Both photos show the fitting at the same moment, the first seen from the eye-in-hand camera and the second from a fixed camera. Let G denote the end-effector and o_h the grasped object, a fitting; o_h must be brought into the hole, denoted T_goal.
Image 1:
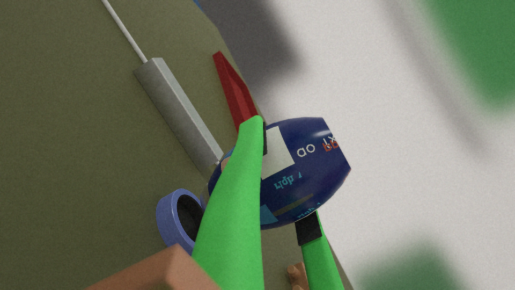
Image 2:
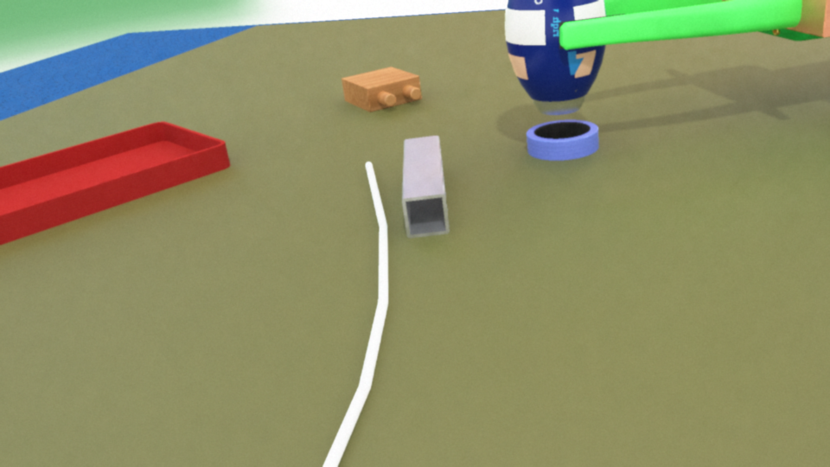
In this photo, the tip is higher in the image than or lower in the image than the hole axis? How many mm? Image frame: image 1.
higher, 0.4 mm
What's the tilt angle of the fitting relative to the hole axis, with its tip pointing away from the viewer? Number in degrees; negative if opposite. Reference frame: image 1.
0
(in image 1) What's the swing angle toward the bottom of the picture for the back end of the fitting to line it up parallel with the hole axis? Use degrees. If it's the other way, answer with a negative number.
0
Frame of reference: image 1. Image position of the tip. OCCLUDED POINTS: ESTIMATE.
x=211, y=208
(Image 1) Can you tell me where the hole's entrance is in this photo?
x=194, y=218
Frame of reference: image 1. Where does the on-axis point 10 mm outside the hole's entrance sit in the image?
x=208, y=211
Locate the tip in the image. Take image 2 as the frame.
x=559, y=109
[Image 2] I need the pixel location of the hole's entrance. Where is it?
x=562, y=130
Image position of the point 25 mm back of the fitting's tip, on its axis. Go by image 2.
x=557, y=65
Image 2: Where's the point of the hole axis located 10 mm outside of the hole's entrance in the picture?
x=561, y=113
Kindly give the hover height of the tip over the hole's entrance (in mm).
12.5 mm
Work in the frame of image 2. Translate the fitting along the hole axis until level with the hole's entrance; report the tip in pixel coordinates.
x=560, y=130
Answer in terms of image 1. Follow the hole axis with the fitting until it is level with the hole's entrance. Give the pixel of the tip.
x=194, y=218
